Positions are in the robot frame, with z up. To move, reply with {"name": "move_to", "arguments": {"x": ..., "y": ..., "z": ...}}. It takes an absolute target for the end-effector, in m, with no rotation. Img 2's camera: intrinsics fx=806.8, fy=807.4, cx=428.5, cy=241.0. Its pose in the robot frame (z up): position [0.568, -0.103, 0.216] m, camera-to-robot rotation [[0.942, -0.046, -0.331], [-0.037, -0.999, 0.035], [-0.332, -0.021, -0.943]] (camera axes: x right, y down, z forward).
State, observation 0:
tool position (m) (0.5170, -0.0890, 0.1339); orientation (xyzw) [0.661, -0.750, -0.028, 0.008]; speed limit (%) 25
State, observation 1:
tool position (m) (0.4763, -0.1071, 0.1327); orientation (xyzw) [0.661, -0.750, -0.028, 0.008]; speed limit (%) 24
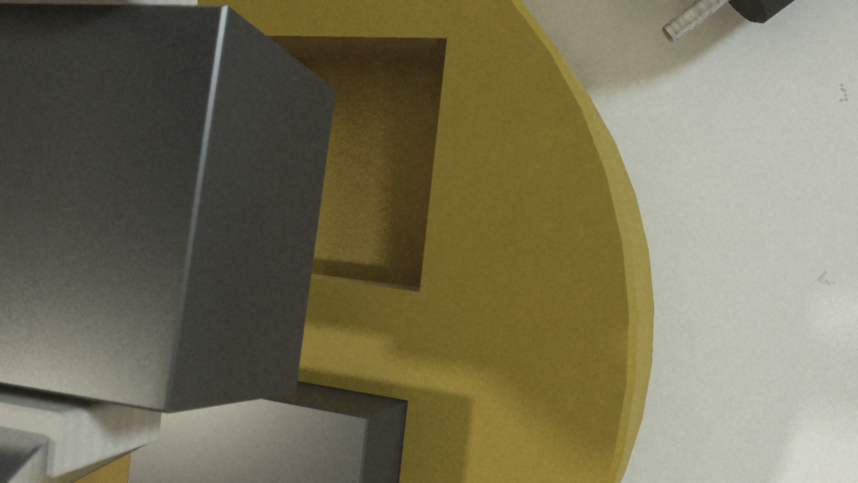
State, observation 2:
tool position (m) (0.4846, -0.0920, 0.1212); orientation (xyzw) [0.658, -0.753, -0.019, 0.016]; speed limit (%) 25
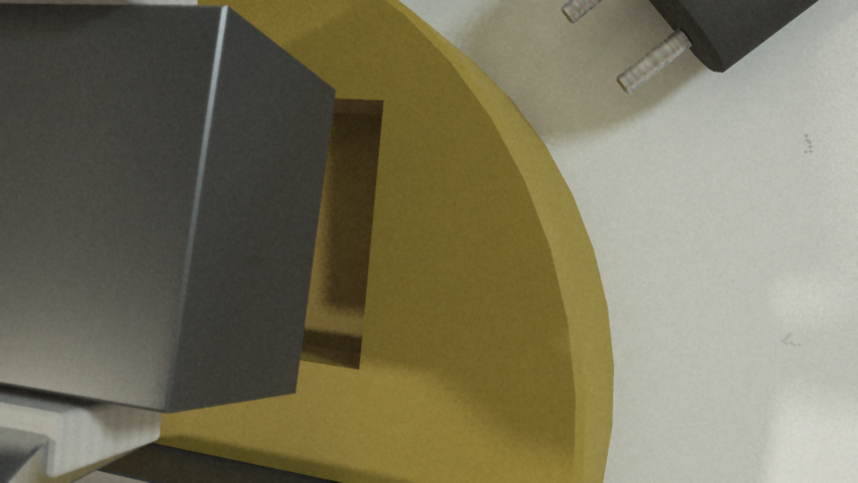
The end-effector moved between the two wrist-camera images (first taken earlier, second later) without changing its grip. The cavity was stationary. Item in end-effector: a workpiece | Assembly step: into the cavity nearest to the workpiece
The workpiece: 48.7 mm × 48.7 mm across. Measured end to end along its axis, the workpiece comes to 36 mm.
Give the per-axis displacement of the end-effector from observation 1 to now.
(0.0083, 0.0151, -0.0115)
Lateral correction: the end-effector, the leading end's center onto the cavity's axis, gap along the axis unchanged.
{"name": "move_to", "arguments": {"x": 0.4849, "y": -0.0907, "z": 0.1212}}
